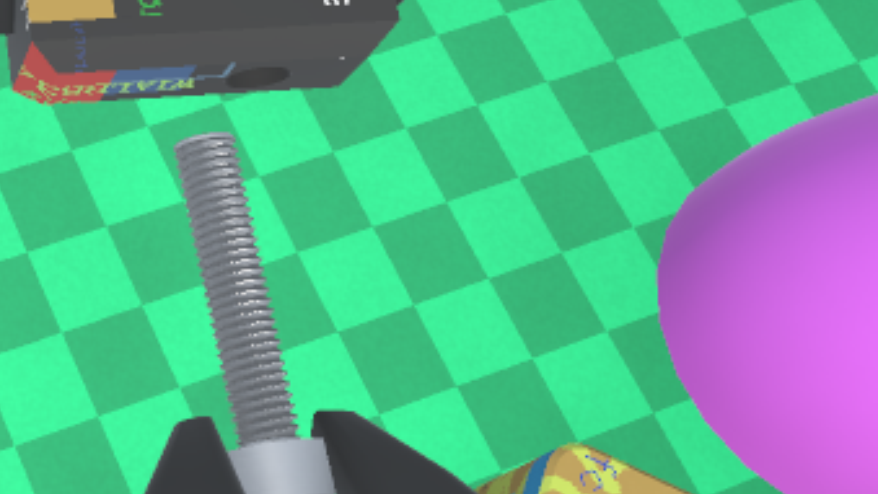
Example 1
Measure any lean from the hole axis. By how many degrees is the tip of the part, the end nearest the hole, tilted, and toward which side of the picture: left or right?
3° to the left
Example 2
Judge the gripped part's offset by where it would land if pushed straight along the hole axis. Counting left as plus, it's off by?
5.9 mm
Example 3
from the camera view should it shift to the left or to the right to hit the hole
to the right
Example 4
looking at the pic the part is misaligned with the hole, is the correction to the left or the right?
to the right
